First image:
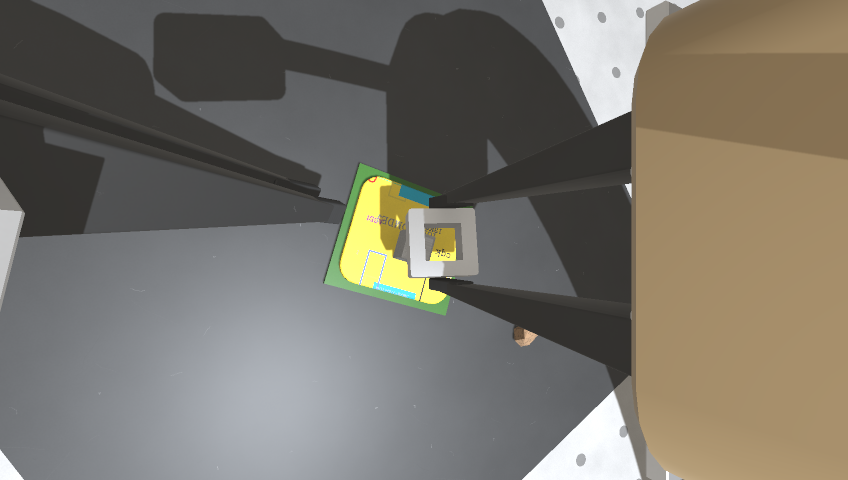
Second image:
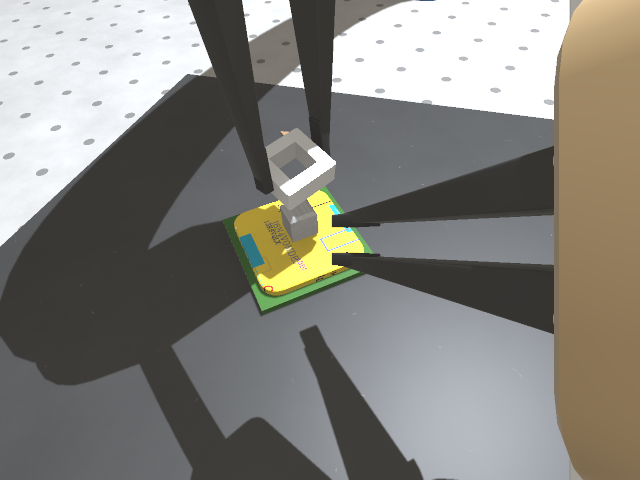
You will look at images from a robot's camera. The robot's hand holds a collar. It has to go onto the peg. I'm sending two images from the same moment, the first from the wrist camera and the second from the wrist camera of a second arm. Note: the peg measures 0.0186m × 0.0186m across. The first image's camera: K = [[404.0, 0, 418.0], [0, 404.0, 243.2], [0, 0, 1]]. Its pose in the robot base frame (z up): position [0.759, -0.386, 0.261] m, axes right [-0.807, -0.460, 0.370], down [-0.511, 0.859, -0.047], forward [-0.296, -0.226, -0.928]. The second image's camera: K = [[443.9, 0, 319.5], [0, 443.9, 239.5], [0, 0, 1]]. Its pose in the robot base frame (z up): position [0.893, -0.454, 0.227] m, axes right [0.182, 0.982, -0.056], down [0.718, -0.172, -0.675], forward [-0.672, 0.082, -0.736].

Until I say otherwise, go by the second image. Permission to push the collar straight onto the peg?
Not yet. Swing the collar's back end 3° left and 14° farther from the camera, pivoting on its leading end. Twist it 17° clockwise, as seen from its back end. Then guide it straight on.
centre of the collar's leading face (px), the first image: (438, 245)
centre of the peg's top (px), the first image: (420, 247)
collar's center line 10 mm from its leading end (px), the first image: (441, 243)
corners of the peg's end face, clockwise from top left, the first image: (412, 232), (433, 239), (427, 261), (406, 255)
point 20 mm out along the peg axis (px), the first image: (433, 245)
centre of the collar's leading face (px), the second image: (293, 176)
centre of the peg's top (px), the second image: (297, 208)
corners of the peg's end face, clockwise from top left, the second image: (283, 204), (304, 197), (312, 211), (291, 218)
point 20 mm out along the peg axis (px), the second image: (294, 184)
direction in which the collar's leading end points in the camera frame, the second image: [-0.03, 0.48, 0.88]
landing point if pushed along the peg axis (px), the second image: (297, 207)
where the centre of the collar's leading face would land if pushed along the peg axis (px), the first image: (420, 247)
